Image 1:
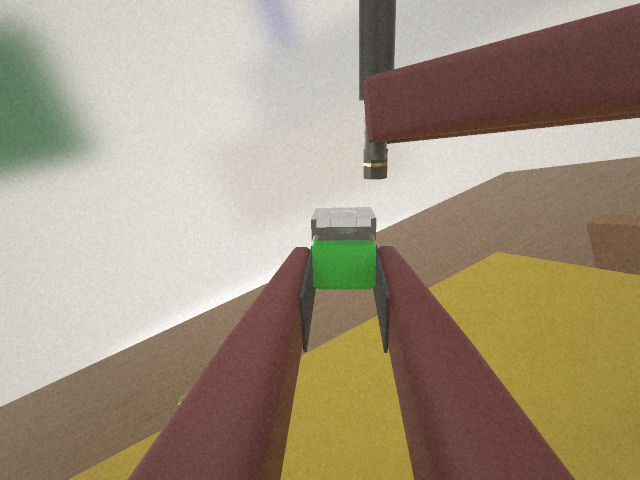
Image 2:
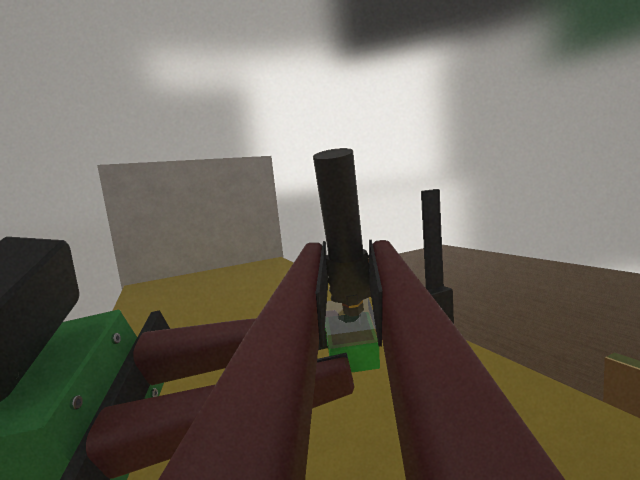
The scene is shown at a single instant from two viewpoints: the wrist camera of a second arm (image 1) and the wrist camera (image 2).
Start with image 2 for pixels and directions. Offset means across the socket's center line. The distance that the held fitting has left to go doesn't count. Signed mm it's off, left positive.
-2 mm

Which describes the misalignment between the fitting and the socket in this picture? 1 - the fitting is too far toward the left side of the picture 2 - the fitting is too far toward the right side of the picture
2

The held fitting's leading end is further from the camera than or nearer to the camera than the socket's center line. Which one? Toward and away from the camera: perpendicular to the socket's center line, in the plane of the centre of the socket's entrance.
Nearer

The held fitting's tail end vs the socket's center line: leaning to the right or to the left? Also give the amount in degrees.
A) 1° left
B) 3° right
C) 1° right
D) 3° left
D

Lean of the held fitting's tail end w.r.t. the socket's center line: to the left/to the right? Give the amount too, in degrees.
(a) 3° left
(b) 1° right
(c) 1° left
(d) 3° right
a

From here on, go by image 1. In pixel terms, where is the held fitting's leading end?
x=375, y=178

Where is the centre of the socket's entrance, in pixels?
x=343, y=212

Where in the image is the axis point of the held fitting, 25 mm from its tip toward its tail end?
x=376, y=98

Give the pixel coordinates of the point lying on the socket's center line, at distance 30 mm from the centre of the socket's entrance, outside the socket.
x=342, y=122

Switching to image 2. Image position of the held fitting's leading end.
x=353, y=309

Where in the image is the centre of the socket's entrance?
x=348, y=314

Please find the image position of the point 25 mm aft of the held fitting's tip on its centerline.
x=345, y=253

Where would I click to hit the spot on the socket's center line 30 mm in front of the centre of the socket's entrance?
x=344, y=254

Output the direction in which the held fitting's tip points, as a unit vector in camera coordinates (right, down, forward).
[0.15, 0.87, 0.47]

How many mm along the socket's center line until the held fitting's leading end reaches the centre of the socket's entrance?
12 mm

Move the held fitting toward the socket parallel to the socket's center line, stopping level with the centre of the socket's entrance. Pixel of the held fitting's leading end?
x=354, y=332

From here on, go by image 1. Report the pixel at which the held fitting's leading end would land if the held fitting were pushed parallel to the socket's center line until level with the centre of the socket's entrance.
x=374, y=211
